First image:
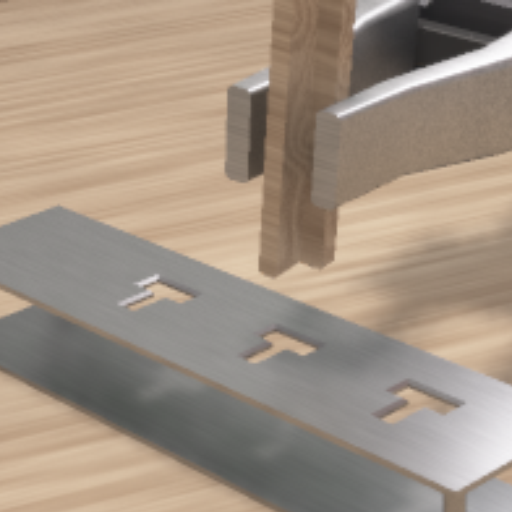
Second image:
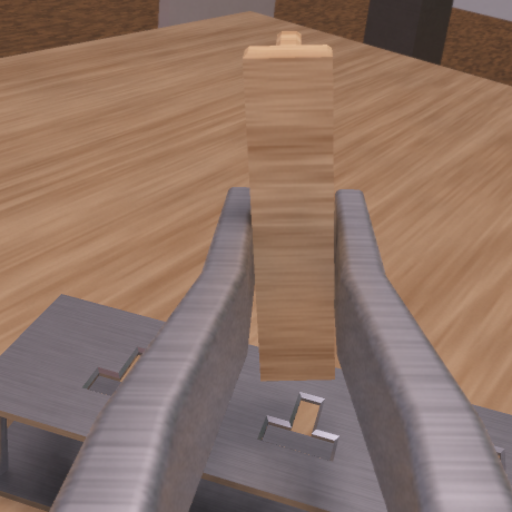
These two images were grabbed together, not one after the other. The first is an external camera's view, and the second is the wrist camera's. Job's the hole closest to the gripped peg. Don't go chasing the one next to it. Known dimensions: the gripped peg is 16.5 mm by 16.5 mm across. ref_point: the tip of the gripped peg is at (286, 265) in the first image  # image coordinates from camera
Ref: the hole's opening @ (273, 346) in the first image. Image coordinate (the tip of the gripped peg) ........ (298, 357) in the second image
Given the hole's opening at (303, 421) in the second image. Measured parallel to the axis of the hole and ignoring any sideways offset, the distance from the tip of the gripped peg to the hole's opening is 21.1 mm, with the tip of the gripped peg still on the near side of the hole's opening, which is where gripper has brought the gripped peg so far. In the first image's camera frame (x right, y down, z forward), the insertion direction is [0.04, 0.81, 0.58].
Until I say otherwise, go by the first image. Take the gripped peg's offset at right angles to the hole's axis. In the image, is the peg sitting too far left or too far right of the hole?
Right
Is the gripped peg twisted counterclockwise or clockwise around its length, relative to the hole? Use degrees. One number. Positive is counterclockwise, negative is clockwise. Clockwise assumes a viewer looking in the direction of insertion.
14
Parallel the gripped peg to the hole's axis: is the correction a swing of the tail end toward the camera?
no
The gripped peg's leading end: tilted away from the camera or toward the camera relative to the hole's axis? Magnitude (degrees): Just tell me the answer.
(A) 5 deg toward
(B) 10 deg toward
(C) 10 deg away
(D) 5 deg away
D
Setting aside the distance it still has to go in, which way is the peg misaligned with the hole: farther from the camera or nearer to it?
Nearer
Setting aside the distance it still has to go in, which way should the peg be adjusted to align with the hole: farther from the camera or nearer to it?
Farther
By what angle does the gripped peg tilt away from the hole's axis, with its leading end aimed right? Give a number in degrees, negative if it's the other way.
-7
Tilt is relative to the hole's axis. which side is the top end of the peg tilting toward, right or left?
right
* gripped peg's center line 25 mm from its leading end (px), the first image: (292, 166)
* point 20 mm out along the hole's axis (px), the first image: (267, 269)
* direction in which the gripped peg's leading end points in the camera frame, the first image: [-0.09, 0.77, 0.63]
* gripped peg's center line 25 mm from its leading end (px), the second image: (295, 267)
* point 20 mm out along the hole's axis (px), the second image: (314, 357)
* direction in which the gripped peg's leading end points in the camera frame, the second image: [0.02, 0.93, 0.37]
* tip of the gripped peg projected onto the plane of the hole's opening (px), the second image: (287, 426)
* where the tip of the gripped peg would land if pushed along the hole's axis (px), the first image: (291, 346)
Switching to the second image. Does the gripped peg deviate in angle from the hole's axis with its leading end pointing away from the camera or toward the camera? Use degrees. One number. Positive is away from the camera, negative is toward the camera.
1
